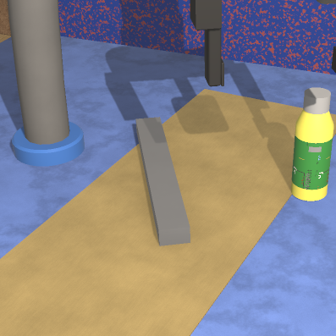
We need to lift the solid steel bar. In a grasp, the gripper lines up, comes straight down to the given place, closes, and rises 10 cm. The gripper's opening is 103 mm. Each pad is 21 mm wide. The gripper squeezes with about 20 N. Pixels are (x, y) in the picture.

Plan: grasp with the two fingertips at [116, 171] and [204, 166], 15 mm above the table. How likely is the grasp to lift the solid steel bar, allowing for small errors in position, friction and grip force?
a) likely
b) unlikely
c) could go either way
c
